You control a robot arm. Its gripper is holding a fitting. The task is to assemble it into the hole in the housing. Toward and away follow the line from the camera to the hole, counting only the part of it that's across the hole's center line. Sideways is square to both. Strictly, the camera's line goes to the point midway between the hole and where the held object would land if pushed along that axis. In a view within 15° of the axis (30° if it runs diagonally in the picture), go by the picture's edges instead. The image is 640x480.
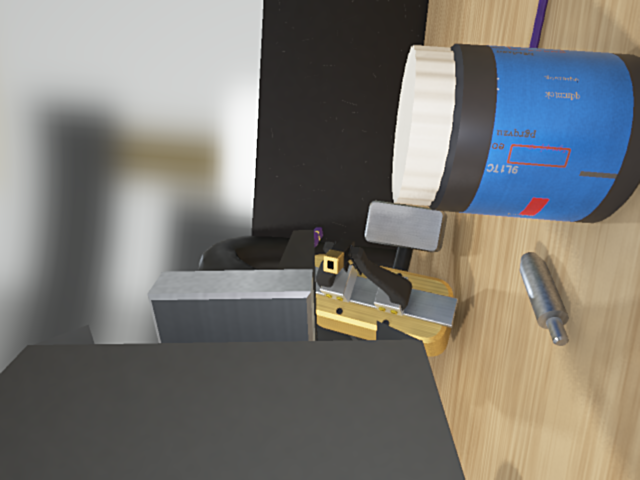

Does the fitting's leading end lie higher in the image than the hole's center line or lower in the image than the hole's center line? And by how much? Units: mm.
higher, 15 mm
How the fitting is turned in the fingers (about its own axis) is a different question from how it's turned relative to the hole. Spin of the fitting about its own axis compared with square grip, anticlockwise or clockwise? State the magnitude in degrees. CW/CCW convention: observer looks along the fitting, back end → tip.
Can't tell exactly from this view: probably between 1° clockwise and 33° anticlockwise. I'd look again from closer, or from another side.
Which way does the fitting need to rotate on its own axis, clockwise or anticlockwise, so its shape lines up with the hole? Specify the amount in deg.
Hard to tell from this view: probably between 26° clockwise and 7° anticlockwise. A closer look or another angle would help.
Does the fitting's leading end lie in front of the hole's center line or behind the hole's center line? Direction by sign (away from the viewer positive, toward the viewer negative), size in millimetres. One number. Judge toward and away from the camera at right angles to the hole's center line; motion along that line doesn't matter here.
-19
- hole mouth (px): [330, 264]
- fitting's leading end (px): [319, 231]
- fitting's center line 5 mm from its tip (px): [315, 236]
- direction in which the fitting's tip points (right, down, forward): [0.32, -0.43, 0.85]
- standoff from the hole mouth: 15 mm
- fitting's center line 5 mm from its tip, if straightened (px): [314, 235]
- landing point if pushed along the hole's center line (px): [332, 221]
